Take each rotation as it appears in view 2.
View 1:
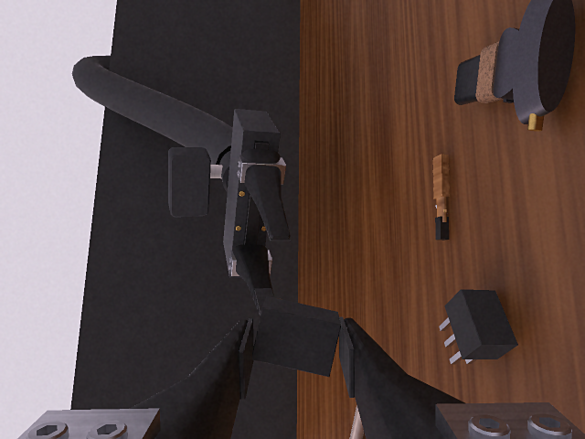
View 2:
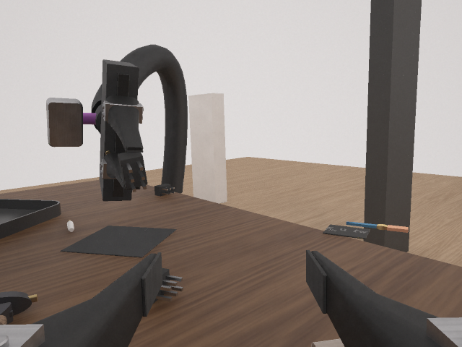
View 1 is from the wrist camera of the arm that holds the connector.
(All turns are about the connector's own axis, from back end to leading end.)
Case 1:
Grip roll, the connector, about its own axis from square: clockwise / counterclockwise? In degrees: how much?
Counterclockwise, 13 deg
